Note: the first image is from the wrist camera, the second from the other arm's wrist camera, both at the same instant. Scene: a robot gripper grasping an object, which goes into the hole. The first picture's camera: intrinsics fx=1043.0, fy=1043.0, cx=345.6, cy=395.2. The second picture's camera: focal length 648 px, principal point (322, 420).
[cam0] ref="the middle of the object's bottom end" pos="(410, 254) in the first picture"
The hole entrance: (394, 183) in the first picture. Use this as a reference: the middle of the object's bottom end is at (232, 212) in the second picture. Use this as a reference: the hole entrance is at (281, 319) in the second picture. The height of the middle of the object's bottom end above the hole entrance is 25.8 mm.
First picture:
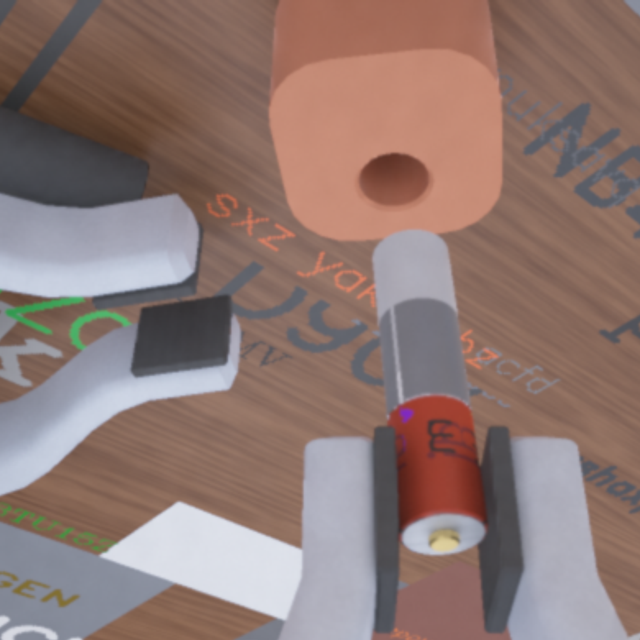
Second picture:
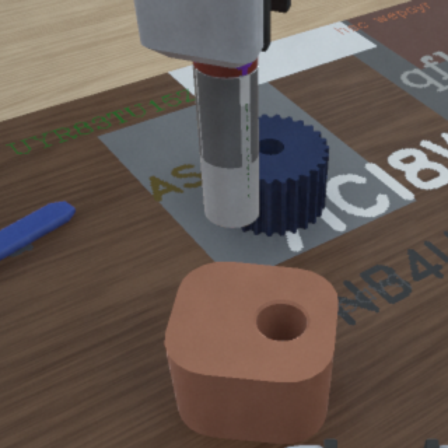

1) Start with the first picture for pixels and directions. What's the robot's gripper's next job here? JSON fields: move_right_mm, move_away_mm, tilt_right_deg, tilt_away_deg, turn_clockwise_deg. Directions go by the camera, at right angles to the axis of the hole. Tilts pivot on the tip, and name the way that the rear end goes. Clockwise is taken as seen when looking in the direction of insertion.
{"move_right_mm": -1.9, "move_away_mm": 10.3, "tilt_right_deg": -3, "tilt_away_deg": 0, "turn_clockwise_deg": 0}

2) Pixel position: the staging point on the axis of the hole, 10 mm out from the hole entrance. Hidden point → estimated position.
(395, 227)

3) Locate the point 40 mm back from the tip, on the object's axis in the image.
(439, 504)

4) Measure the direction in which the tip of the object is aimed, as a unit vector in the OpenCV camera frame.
[-0.05, -0.81, 0.59]

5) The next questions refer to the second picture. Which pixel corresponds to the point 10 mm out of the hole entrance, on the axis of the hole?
(282, 287)

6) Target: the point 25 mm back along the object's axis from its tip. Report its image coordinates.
(226, 81)

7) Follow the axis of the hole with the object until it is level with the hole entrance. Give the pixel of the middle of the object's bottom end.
(238, 307)

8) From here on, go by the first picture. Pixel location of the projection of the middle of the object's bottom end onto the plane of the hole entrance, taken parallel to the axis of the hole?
(404, 131)
